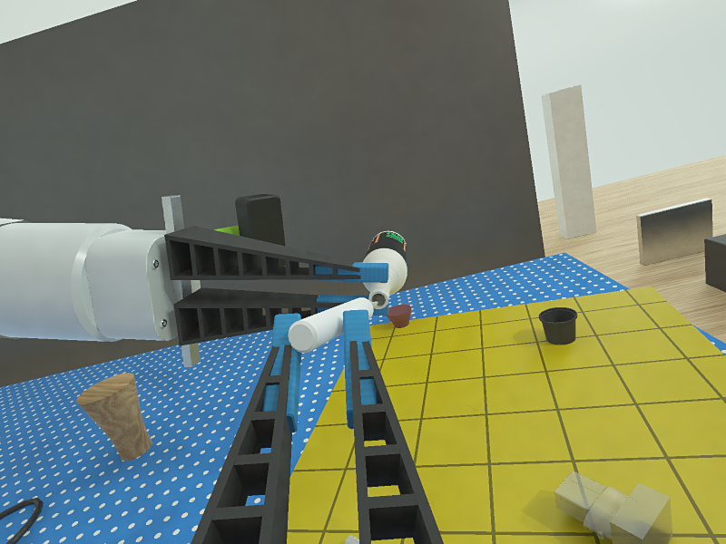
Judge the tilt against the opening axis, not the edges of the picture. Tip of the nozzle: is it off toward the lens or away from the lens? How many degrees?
Away from the lens, 7°
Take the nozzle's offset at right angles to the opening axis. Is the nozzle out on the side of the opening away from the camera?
No
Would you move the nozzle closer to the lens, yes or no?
No
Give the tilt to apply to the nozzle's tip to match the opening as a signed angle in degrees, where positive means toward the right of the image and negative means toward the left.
-16°
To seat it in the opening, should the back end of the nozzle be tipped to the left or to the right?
right
